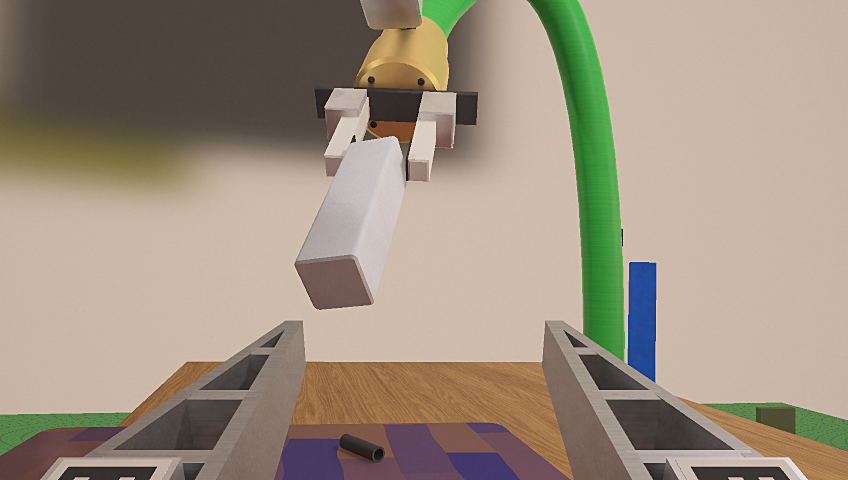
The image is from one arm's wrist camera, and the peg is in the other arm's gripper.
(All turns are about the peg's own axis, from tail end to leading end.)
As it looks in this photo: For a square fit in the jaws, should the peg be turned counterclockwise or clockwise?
Clockwise
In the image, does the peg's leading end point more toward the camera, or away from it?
Toward
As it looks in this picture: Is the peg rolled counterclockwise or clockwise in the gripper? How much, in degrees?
Counterclockwise, 13.9°
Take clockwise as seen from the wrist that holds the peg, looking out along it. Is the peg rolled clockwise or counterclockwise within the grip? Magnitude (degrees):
Clockwise, 13.9°
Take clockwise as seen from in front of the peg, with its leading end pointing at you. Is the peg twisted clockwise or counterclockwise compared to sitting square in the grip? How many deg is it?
Counterclockwise, 13.9°
